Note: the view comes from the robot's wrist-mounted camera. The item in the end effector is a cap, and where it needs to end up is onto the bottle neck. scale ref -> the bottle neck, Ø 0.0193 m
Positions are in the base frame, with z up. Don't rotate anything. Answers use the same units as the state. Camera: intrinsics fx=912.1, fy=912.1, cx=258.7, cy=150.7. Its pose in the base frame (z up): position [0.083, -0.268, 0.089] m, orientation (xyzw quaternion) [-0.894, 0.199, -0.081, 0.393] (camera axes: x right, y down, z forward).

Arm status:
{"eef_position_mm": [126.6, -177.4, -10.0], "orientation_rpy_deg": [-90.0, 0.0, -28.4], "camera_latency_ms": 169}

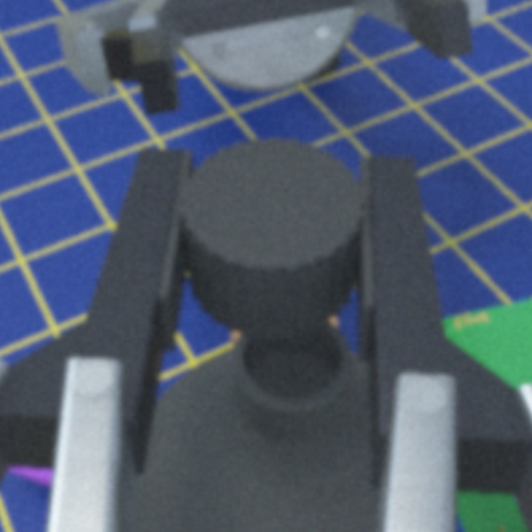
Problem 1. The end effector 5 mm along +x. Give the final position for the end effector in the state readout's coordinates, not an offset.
[131.6, -177.4, -10.0]
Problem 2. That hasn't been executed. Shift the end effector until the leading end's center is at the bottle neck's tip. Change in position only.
[0.8, -5.5, -15.8]
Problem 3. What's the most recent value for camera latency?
169 ms
